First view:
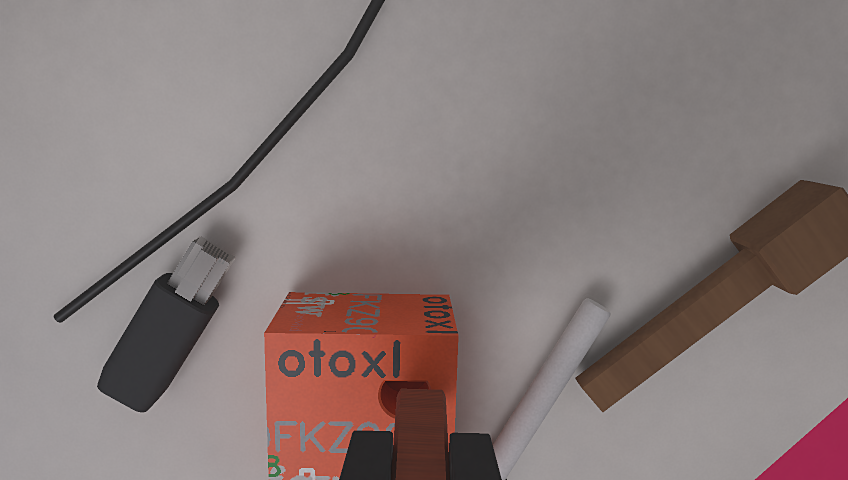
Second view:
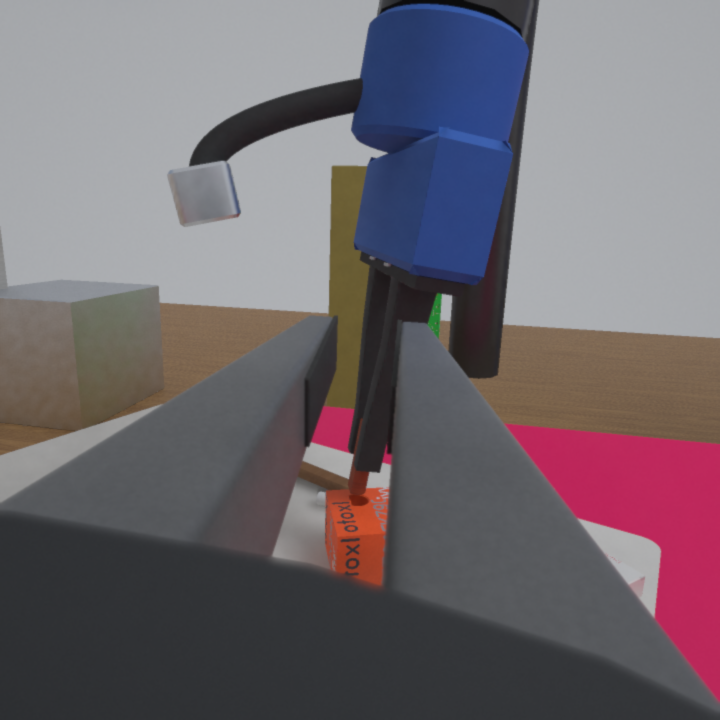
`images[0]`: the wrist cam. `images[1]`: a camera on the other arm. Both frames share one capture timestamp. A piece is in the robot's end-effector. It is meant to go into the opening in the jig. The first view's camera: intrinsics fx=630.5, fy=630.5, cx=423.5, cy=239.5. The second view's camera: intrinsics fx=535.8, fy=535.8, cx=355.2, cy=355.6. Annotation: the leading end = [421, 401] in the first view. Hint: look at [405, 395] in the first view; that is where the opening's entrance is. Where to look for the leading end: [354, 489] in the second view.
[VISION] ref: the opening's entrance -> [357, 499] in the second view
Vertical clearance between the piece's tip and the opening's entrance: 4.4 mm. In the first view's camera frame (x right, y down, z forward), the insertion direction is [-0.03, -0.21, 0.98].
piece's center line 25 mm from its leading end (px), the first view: [420, 472]
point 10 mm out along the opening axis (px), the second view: [357, 483]
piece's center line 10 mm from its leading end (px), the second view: [358, 473]
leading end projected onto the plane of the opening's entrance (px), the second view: [354, 496]
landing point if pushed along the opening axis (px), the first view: [420, 393]
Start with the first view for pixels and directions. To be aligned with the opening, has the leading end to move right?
no
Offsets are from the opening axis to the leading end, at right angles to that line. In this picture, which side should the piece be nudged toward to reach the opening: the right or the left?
It should be nudged toward the left.
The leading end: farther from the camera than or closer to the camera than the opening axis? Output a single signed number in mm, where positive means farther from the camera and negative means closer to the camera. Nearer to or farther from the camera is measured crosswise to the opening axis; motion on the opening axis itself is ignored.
-0.6
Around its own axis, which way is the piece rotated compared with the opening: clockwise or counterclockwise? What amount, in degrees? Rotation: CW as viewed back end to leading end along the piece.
0°
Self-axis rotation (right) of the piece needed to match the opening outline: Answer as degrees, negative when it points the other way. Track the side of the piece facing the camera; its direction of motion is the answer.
0
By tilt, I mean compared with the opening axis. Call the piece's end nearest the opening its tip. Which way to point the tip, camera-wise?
Away from the camera.
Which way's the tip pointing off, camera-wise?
Toward the camera.
